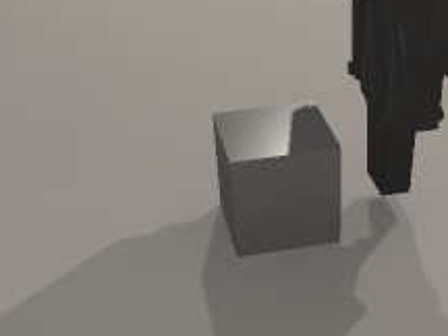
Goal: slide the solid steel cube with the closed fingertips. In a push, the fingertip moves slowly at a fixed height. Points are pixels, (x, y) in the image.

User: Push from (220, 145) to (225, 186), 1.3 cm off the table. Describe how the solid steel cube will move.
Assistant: It slides, and turns counterclockwise by about 45° (seen from above).

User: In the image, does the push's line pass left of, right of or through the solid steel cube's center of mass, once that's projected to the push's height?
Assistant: Left of it

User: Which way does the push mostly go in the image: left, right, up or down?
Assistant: down
